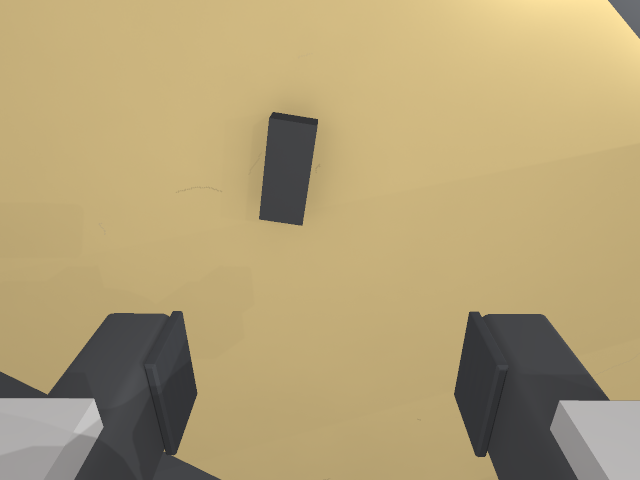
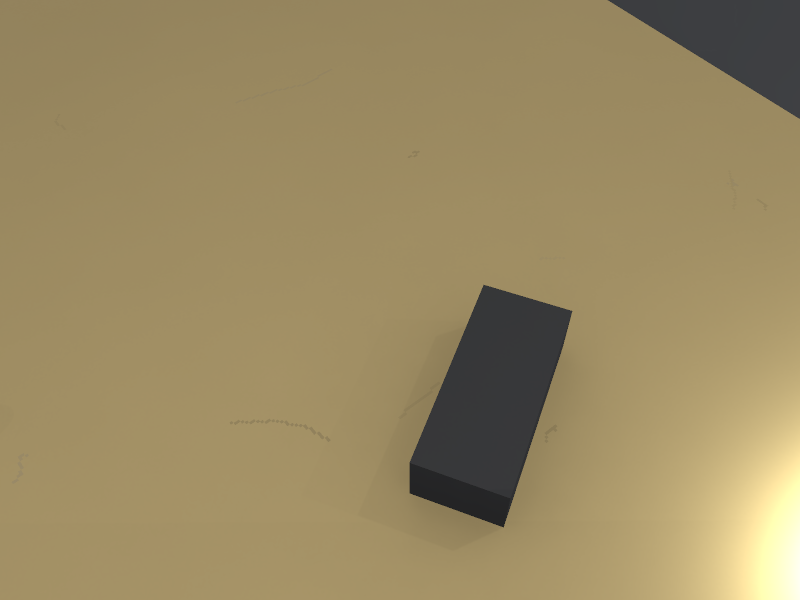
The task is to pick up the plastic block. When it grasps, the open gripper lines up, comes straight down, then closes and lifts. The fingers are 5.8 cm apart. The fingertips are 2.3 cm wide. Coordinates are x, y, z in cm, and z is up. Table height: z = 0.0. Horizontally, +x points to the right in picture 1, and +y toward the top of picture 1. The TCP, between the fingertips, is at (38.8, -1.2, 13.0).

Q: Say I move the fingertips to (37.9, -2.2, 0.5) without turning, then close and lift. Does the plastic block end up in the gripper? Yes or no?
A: Yes
